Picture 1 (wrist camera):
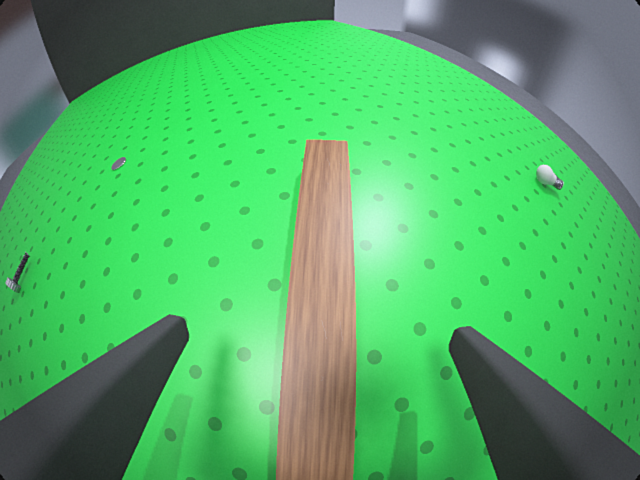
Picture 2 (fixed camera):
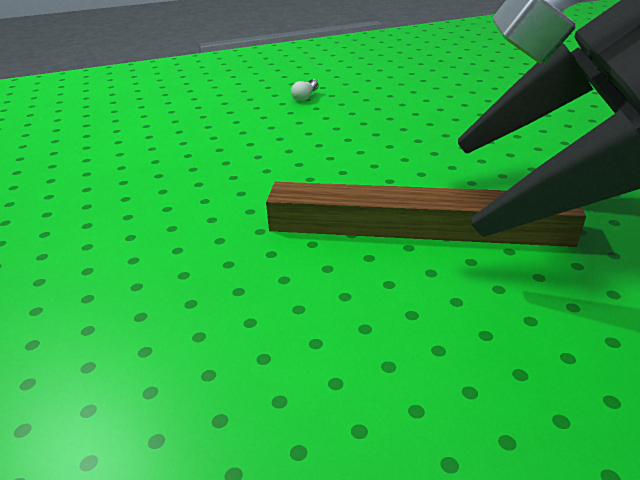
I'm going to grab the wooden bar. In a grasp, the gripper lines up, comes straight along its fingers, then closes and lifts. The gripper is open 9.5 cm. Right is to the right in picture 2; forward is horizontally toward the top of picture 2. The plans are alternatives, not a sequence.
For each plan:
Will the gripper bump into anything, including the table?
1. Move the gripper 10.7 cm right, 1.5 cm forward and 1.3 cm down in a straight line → No
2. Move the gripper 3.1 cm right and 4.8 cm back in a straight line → No
